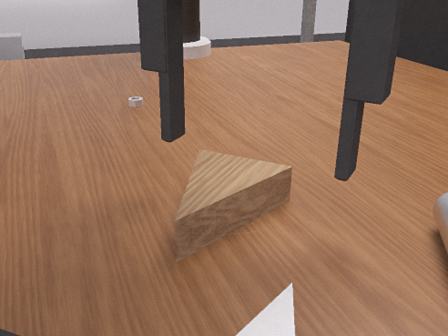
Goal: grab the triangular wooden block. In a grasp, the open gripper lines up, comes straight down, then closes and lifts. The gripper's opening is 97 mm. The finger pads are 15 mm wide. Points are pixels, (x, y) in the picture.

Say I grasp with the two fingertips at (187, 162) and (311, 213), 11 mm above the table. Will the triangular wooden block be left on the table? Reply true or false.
false
